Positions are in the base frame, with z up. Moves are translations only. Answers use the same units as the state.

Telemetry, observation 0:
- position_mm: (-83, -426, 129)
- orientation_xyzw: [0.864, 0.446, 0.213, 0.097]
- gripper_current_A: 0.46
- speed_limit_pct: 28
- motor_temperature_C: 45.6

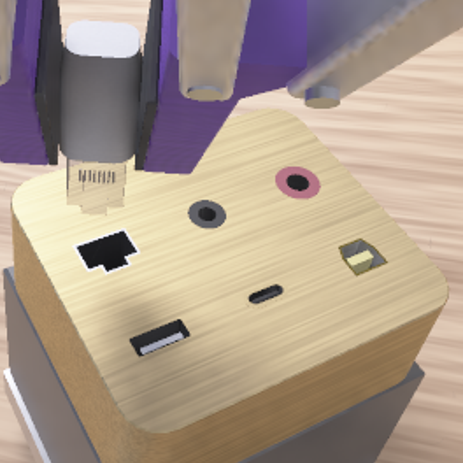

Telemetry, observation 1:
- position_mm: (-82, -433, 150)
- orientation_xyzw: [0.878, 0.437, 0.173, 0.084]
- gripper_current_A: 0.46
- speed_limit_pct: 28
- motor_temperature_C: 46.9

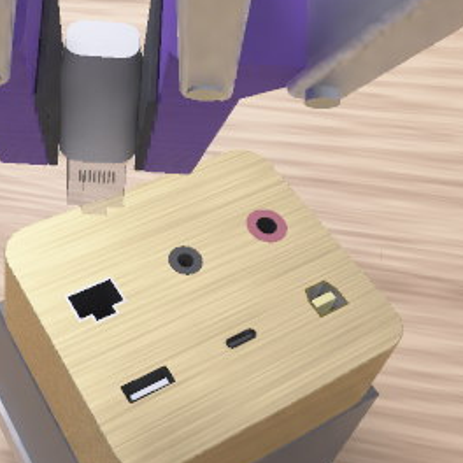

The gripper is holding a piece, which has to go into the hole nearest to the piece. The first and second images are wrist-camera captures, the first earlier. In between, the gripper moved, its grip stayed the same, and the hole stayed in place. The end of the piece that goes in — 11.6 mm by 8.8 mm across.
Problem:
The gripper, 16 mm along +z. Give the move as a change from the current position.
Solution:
(0, 0, 16)
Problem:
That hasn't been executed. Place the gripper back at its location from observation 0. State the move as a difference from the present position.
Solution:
(-1, 7, -21)
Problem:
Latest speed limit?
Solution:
28%
